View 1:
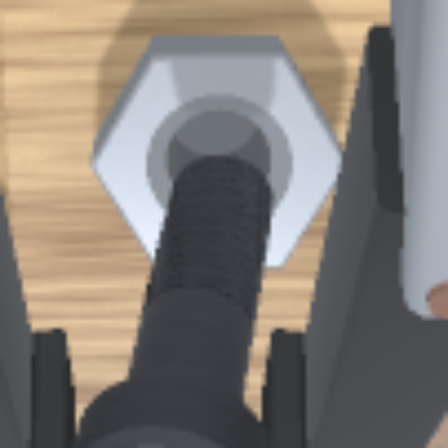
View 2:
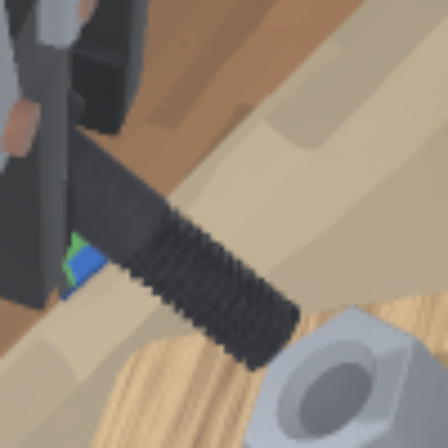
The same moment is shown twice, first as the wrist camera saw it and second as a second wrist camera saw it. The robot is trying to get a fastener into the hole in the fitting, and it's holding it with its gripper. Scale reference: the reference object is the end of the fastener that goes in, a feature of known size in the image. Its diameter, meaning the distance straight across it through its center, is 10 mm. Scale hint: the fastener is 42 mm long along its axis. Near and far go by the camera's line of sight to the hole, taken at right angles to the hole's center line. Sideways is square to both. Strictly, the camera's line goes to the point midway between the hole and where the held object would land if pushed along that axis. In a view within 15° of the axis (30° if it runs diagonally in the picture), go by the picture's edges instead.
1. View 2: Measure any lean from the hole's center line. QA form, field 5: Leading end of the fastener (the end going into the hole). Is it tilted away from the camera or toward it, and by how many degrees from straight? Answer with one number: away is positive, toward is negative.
-20°

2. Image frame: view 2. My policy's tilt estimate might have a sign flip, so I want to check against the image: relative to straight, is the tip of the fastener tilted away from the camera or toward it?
The tip is tilted toward the camera.

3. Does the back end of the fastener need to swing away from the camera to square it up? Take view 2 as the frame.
No
